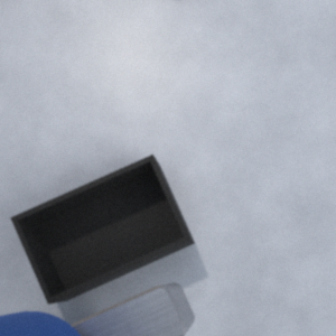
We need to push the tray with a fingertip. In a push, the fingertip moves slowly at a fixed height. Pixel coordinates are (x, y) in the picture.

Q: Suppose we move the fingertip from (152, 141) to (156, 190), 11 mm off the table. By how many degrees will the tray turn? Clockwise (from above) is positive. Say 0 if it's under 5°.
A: 18
